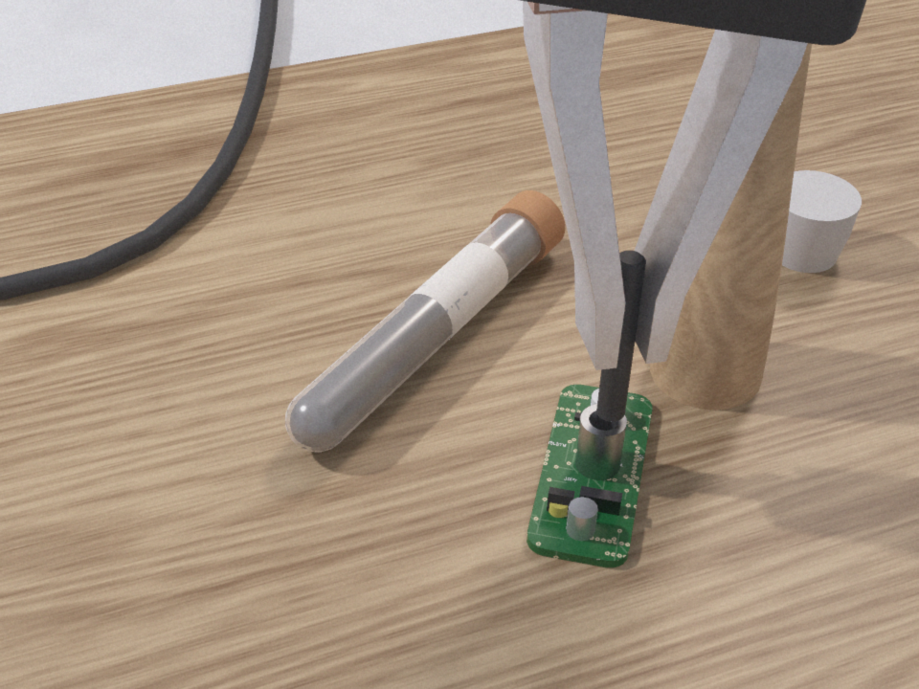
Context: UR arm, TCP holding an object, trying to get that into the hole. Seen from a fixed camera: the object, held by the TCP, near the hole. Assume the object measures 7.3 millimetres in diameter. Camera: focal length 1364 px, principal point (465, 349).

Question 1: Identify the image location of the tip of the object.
(610, 414)
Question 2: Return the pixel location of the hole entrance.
(603, 419)
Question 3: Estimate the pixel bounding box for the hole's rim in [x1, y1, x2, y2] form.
[588, 409, 618, 430]
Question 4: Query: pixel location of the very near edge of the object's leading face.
(609, 421)
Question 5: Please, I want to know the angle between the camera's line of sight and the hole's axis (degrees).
46
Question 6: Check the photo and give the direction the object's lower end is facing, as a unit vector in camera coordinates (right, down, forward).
[-0.02, 0.76, 0.66]
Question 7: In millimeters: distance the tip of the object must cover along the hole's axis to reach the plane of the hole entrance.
1.3 mm
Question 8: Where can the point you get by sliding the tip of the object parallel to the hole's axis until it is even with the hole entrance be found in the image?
(609, 418)
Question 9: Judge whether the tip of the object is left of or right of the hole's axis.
Right
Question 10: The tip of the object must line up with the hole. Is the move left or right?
Left
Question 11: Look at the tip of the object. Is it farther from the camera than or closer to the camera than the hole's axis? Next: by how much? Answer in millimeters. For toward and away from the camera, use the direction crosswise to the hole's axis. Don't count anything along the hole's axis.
1.0 mm farther
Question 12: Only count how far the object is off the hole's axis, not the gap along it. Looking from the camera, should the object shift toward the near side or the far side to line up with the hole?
Near side
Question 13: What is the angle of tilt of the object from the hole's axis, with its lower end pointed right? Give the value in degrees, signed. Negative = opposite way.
0
